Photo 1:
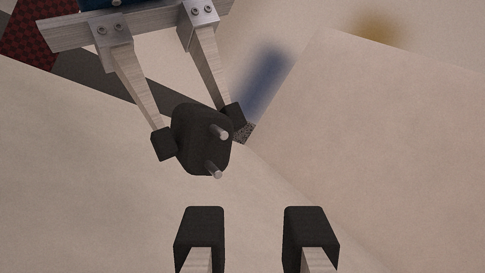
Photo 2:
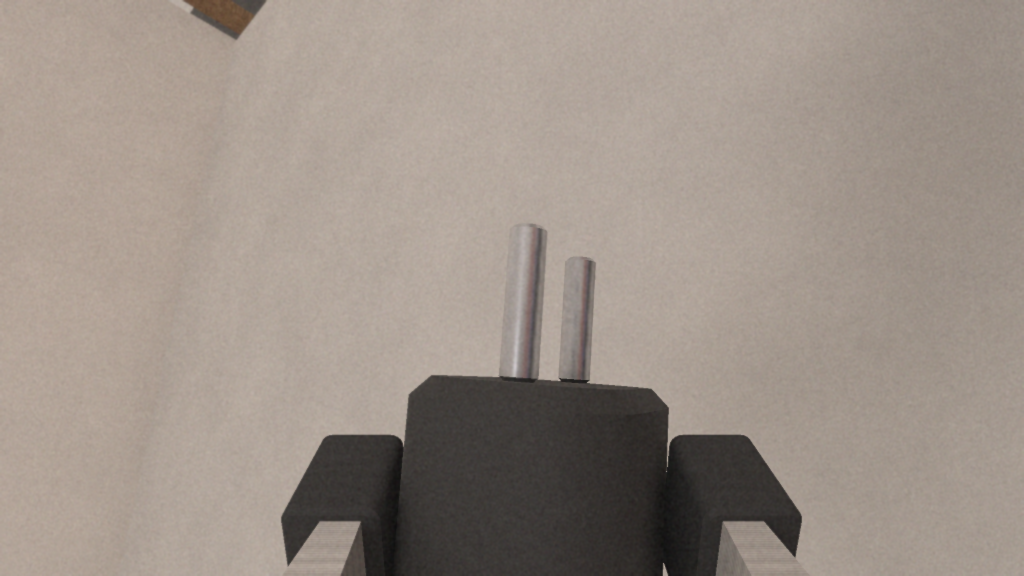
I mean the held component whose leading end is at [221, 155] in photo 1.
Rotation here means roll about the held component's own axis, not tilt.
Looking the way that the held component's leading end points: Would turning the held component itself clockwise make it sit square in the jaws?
Yes

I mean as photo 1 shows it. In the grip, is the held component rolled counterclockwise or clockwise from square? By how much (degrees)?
Clockwise, 24°

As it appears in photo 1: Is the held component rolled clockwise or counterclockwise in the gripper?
Clockwise

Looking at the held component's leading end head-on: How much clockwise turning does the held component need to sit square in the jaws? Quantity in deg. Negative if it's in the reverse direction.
-24
